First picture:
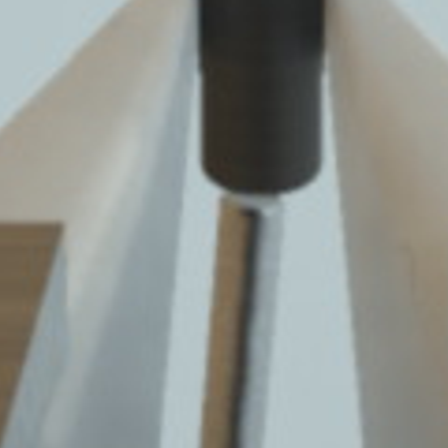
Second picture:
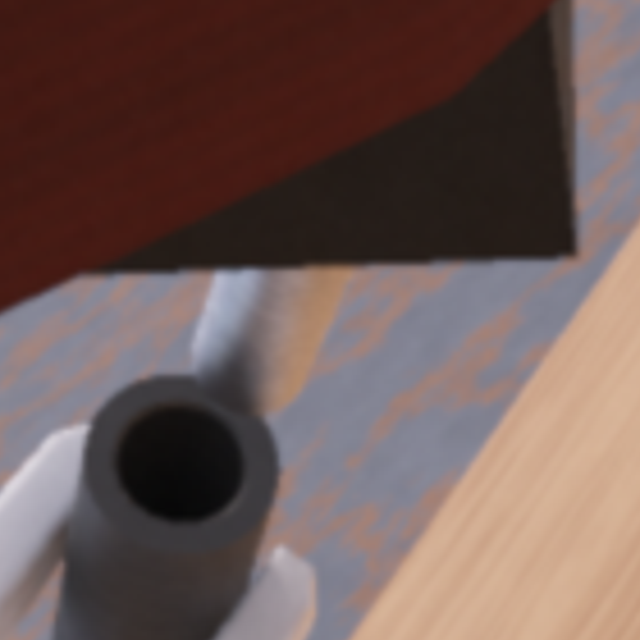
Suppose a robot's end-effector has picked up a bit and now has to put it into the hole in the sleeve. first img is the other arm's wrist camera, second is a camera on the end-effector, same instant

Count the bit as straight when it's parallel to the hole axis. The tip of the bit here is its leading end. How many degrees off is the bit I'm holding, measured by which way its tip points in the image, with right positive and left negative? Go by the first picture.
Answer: 5°

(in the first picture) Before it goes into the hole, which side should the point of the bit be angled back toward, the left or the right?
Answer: It should be angled back toward the left.

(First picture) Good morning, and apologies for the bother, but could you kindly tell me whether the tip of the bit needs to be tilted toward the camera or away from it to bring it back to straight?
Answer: Toward

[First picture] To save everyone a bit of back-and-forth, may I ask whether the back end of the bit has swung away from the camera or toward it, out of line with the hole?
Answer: Toward

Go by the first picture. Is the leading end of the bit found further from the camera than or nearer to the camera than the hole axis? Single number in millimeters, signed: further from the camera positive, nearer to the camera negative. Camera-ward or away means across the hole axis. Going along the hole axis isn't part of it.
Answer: +4.4
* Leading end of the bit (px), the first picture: (253, 195)
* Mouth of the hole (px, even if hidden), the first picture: (261, 163)
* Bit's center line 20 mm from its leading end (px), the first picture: (236, 379)
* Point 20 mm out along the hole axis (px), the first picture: (261, 342)
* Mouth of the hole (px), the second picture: (181, 463)
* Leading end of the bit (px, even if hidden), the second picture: (248, 363)
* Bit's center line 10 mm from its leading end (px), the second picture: (271, 304)
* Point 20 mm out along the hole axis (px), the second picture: (219, 299)
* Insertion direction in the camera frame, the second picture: [-0.23, 0.33, 0.92]
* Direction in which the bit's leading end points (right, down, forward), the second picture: [-0.24, 0.19, 0.95]
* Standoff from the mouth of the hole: 6.3 mm
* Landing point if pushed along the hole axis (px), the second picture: (235, 412)
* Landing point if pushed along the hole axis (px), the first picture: (253, 138)

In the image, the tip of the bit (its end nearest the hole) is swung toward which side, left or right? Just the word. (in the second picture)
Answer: left

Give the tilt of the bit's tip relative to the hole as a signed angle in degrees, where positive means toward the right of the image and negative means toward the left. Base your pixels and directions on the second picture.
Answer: -2°
